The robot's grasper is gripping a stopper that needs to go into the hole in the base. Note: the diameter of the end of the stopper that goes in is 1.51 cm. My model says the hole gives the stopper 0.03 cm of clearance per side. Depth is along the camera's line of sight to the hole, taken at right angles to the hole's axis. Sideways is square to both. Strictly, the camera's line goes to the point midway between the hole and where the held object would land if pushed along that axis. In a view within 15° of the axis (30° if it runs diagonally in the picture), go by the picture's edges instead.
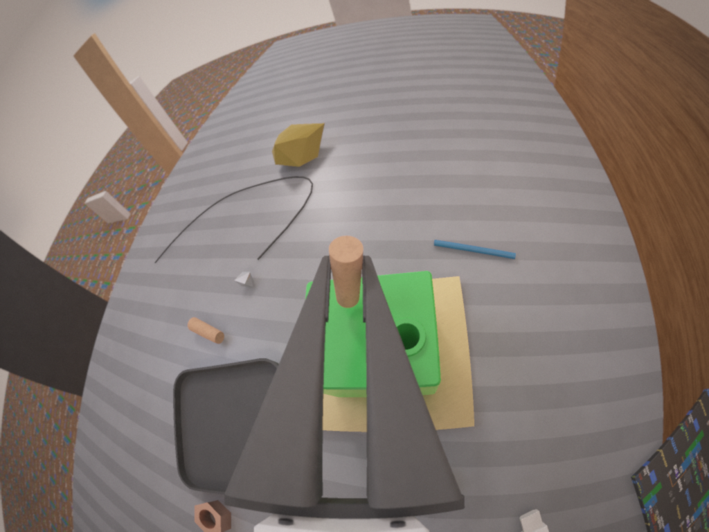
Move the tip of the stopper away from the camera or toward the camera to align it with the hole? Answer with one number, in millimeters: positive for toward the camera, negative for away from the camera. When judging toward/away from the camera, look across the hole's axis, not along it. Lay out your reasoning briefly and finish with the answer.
Lower end at (347, 297), hole at (405, 336)
Gap along the axis ≈ 6.2 mm
Pushed straight in, it lands at (350, 301)
Its miss has a component of 56.2 px away from the camera
Scale that way ≈ 1.6 px/mm
Offset = 56.2 / 1.6 = 35.1 mm
So: 35.1
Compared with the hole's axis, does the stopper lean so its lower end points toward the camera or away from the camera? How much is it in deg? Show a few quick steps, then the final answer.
Lower end at (347, 297)
30 mm back along its center line: (346, 268)
If it were straight, that would be at (333, 274)
The difference has a component of 0.9 px away from the camera
At about 1.69 px/mm, that's 0.9 / 1.69 = 0.5 mm
Its rear end leans asin(0.5 / 30) = 1° that way, so its lower end points toward the camera
So: 1° toward
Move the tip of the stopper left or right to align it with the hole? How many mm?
19.7 mm right
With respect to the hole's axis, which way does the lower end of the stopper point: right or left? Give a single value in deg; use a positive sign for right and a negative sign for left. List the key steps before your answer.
Lower end at (347, 297)
30 mm back along its center line: (346, 268)
If it were straight, that would be at (333, 274)
The difference has a component of 15.2 px right
At about 1.99 px/mm, that's 15.2 / 1.99 = 7.6 mm
Its rear end leans asin(7.6 / 30) = 15° that way, so its lower end points left
So: -15
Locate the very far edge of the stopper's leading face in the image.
(343, 288)
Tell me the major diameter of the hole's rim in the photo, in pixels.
28
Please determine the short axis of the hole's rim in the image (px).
27
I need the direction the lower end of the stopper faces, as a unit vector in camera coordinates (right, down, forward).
[0.00, 0.59, 0.81]
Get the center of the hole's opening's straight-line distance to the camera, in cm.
16.7 cm
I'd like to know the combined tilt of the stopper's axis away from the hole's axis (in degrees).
15
